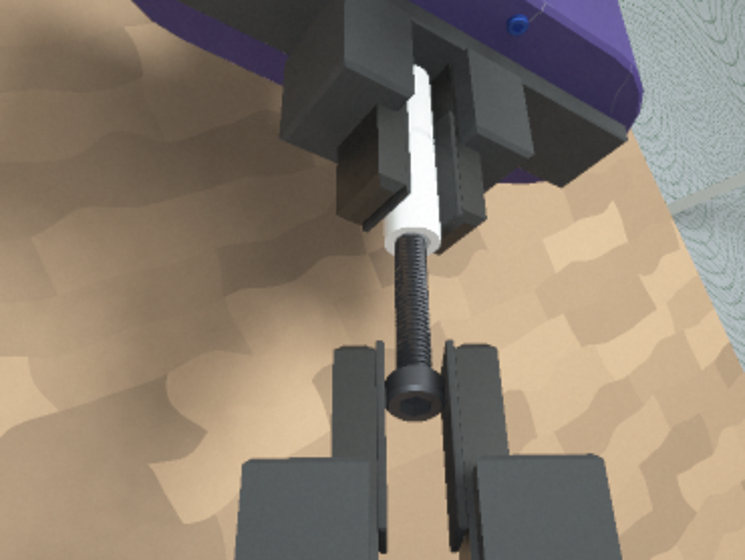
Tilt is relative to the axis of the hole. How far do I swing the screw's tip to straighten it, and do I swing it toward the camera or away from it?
14°, toward the camera
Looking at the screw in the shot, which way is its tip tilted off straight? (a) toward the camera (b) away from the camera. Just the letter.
b
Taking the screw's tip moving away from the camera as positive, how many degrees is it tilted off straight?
14°
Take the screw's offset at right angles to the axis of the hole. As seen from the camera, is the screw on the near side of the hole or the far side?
near
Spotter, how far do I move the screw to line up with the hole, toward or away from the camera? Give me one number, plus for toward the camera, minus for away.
-4 mm
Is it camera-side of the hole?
Yes.
